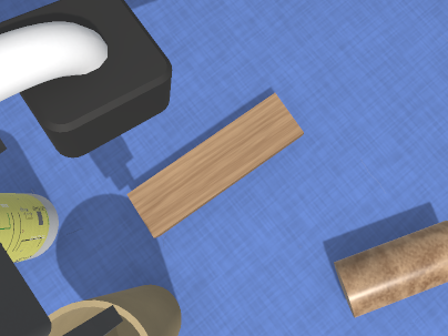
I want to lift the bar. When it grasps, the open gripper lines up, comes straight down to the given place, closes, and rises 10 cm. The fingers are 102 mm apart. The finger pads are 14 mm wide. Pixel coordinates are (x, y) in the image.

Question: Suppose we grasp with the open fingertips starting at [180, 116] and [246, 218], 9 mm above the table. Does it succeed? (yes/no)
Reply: yes
